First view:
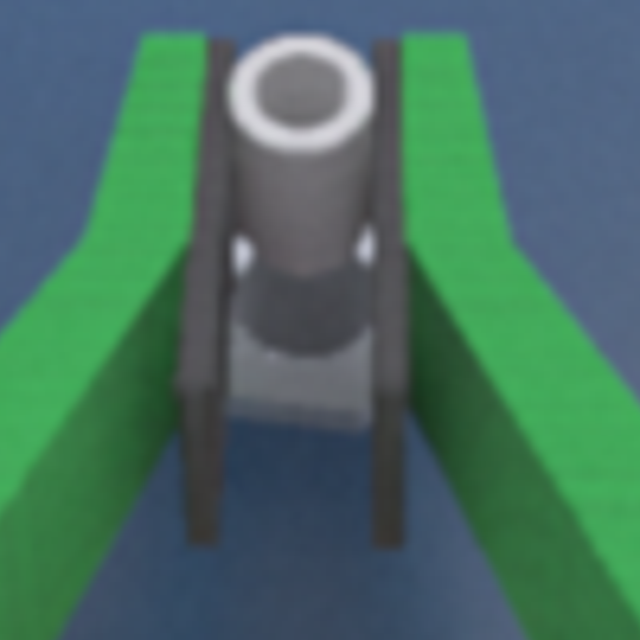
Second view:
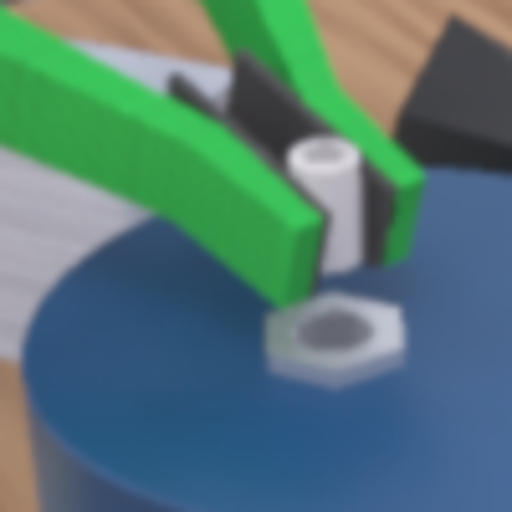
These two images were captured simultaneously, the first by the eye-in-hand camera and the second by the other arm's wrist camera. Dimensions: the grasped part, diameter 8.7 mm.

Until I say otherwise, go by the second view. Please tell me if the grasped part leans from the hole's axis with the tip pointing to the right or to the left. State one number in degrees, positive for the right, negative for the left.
0

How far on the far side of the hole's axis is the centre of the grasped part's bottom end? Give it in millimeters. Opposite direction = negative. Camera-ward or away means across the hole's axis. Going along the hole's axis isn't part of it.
+0.5

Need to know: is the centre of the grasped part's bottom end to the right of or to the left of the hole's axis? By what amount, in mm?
0.4 mm left

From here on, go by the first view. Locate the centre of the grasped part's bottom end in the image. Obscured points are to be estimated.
(304, 217)

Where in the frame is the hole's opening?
(306, 293)

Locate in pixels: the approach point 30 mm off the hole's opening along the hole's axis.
(301, 27)

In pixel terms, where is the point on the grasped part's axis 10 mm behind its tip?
(302, 129)

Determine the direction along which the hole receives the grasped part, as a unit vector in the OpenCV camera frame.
[0.00, 0.60, 0.80]

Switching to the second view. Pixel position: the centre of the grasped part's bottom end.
(327, 256)

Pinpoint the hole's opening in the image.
(334, 330)

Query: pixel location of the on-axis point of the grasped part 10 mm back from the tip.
(324, 184)

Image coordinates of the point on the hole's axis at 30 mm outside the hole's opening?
(325, 114)

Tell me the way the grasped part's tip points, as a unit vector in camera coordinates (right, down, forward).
[0.03, 0.82, 0.58]

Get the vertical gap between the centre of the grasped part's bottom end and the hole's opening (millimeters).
10.5

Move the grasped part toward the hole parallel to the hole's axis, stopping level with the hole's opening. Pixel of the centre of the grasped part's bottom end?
(330, 328)

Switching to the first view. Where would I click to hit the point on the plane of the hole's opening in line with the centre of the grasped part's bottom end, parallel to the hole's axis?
(306, 301)
